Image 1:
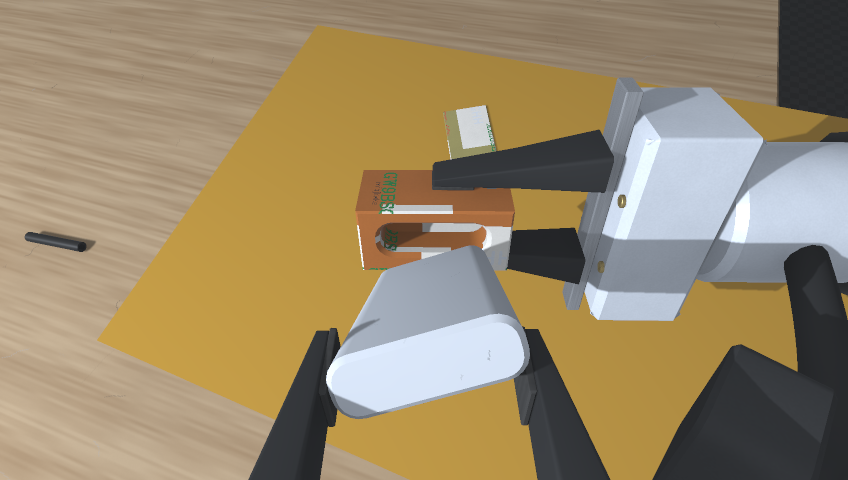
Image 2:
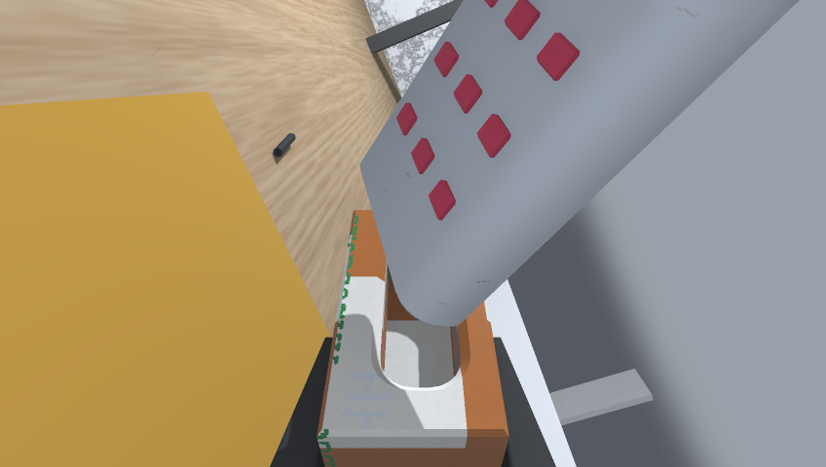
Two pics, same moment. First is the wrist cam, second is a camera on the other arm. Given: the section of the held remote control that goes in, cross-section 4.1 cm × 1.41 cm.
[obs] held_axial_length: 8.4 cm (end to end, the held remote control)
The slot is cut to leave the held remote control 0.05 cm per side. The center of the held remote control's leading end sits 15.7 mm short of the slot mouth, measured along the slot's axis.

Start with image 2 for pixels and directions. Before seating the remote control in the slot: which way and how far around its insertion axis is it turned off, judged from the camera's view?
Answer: counterclockwise 17°

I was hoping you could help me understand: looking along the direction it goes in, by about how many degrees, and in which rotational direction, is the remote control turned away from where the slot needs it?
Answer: 17° counterclockwise

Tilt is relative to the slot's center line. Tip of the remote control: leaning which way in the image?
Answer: Left

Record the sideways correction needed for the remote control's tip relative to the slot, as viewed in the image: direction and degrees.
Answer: Right, 32°

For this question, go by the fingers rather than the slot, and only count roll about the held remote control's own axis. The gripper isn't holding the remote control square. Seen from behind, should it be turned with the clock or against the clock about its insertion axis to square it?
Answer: It should be turned with the clock.

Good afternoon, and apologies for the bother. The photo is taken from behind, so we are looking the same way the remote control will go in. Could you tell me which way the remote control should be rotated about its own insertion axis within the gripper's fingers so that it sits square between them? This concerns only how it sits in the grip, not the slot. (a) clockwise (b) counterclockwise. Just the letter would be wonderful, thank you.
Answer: a

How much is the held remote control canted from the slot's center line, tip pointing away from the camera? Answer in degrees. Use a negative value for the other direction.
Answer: -1

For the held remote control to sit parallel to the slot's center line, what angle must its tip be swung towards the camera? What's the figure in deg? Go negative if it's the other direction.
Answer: -1

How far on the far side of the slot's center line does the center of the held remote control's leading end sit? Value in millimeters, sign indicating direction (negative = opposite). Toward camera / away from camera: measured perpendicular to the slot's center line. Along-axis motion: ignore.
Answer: -0.2
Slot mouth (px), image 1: [433, 240]
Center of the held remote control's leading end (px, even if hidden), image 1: [433, 274]
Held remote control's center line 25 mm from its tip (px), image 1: [432, 292]
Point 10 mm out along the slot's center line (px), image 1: [433, 258]
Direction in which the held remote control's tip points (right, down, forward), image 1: [0.04, -0.15, 0.99]
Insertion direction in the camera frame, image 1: [0.02, -0.65, 0.76]
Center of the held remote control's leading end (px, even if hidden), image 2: [404, 235]
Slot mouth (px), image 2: [419, 292]
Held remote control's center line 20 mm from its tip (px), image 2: [468, 155]
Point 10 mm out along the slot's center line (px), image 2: [420, 257]
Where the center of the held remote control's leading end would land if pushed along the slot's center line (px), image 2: [405, 293]
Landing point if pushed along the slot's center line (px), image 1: [433, 246]
